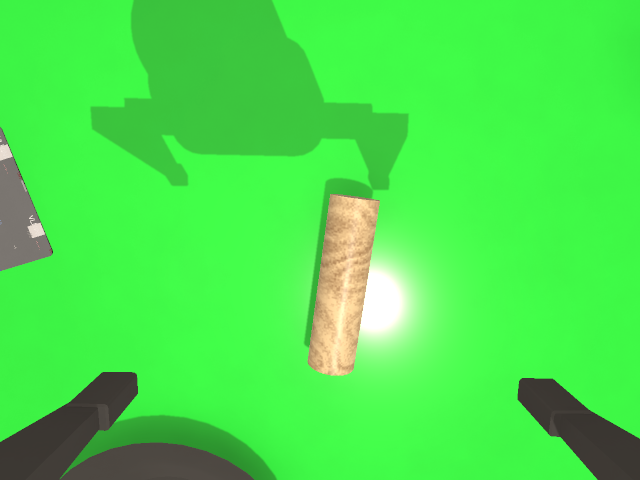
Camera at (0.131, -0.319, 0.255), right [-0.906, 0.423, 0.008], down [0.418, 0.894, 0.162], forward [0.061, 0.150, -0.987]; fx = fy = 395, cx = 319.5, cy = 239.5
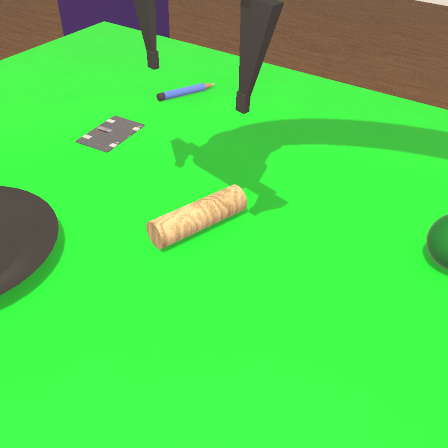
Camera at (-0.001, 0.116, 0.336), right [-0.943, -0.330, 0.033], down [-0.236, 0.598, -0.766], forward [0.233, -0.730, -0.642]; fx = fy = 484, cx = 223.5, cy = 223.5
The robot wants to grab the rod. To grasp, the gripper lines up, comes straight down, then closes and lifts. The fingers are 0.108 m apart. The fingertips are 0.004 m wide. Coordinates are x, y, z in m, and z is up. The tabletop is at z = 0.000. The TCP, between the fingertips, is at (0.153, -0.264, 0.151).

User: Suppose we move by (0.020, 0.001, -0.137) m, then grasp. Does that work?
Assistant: Yes

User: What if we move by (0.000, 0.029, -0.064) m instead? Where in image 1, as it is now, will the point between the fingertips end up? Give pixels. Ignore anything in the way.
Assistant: (351, 366)

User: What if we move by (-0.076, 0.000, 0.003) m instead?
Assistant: (588, 279)
